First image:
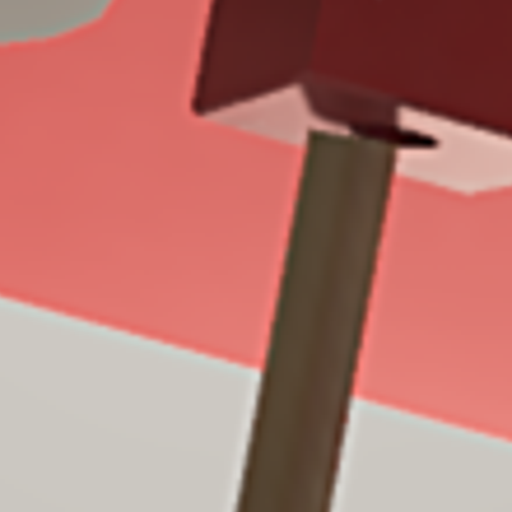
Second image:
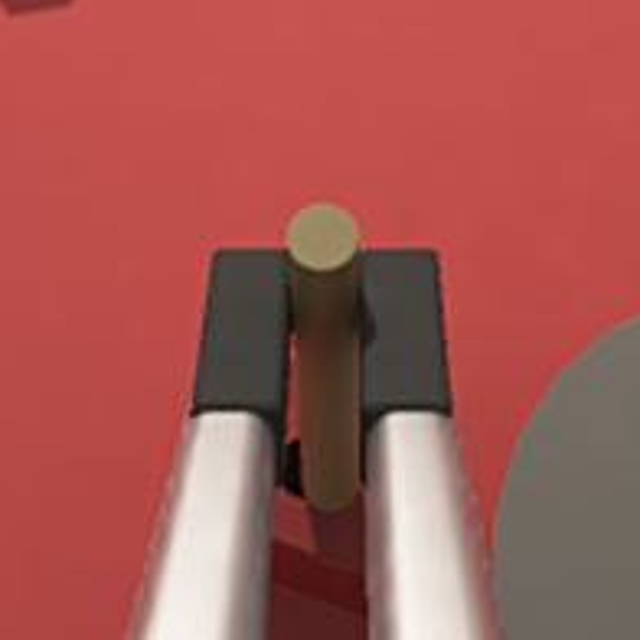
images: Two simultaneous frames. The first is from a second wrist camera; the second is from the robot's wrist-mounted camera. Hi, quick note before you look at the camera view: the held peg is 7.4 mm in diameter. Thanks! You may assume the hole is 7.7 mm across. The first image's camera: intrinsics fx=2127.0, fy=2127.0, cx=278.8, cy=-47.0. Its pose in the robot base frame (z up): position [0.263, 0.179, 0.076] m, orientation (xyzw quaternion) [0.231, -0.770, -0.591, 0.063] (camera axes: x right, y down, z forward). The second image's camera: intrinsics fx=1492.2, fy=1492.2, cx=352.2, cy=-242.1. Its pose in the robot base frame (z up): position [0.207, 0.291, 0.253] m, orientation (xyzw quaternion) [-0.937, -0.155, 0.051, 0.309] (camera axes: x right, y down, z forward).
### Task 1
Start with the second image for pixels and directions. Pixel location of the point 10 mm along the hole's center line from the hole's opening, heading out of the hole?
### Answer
(303, 450)
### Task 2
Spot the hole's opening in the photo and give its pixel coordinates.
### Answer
(305, 467)
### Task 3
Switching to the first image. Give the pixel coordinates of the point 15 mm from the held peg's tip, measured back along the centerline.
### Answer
(318, 324)
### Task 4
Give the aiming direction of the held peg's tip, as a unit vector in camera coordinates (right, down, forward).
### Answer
[0.19, -0.98, 0.11]
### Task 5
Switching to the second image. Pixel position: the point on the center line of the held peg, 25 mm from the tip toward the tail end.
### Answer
(328, 396)
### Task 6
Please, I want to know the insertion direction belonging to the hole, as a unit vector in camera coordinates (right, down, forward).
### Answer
[0.00, 0.59, 0.80]
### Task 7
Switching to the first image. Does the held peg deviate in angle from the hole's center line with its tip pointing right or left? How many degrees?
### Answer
1° right
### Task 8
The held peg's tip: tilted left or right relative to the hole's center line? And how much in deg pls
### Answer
1° right
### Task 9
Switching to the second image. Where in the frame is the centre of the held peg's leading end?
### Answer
(331, 481)
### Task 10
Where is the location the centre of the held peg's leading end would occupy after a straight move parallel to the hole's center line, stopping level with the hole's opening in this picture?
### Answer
(331, 483)
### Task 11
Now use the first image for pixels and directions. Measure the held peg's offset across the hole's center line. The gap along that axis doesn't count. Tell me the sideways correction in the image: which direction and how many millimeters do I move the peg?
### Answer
Right, 3.1 mm
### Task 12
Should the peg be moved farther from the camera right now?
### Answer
Yes
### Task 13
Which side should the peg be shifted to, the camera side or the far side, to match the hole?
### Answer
The far side, 2.4 mm.
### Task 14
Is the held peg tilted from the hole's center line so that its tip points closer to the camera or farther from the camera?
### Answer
closer
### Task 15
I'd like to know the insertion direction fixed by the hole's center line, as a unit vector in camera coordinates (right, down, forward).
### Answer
[0.18, -0.94, 0.29]
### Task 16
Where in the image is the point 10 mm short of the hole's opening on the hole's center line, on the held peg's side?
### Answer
(373, 257)
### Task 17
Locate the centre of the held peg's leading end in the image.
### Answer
(353, 137)
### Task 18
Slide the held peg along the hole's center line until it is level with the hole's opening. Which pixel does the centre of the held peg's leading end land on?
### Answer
(356, 123)
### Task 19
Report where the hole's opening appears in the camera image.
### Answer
(393, 136)
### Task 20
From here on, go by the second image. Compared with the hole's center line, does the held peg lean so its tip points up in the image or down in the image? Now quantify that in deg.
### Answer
11° down
